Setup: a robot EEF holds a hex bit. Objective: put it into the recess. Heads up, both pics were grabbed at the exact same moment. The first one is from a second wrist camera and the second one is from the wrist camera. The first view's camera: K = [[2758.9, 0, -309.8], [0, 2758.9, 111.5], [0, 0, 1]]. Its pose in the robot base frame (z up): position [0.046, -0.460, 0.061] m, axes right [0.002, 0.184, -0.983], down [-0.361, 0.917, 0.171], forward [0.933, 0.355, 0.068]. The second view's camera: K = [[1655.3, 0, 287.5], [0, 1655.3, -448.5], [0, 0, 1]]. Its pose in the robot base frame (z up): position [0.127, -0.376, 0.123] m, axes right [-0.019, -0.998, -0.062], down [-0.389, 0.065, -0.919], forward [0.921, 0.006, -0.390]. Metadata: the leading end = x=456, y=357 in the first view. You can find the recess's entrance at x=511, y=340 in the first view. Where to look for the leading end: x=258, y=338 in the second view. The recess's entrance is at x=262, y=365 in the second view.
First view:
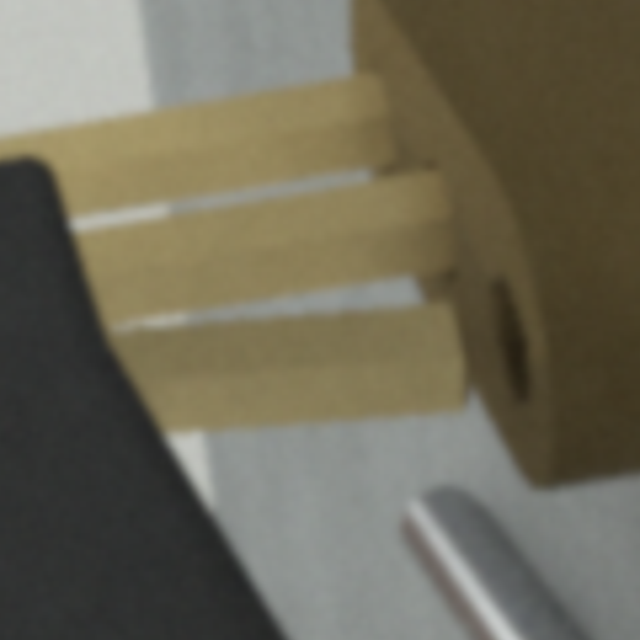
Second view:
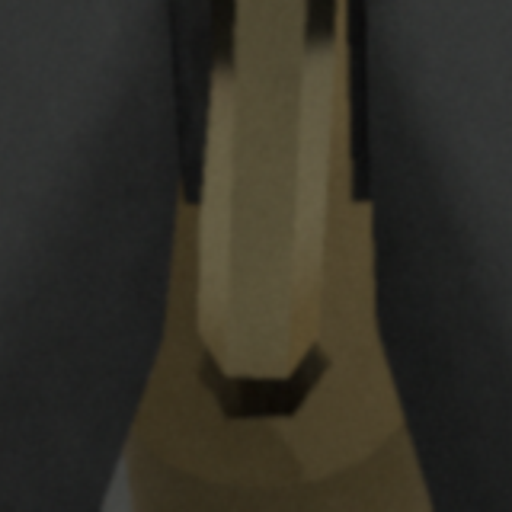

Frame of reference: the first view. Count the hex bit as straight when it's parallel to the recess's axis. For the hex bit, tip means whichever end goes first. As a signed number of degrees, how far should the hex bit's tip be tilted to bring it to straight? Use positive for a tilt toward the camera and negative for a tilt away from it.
+3°
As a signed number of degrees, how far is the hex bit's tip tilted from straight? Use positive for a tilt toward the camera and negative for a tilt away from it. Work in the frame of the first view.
-3°
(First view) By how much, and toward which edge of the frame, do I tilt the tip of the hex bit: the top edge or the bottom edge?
5° toward the top edge
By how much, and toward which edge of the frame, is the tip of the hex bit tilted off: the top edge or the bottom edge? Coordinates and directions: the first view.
5° toward the bottom edge
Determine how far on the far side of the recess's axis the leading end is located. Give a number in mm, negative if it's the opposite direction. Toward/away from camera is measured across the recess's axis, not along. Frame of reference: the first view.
-0.9
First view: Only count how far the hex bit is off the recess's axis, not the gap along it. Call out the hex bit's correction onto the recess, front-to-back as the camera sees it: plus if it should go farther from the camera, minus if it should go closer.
+0.9 mm
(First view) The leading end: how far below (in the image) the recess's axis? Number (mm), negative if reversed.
+0.5
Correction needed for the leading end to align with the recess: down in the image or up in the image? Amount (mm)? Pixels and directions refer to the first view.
Up, 0.5 mm
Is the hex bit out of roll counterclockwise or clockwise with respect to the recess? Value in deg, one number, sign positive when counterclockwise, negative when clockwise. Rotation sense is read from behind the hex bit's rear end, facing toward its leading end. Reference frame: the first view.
0
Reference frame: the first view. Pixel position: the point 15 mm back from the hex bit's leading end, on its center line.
x=234, y=374
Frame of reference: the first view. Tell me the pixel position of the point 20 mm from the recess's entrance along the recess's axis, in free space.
x=217, y=388
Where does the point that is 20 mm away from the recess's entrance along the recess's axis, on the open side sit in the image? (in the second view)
x=242, y=152
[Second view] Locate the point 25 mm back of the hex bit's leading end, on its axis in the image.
x=269, y=57
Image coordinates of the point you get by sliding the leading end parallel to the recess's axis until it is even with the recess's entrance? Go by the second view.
x=261, y=378
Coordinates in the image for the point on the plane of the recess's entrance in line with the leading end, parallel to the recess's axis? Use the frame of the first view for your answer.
x=515, y=347
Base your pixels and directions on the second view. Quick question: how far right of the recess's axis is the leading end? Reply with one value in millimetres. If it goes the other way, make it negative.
-0.1
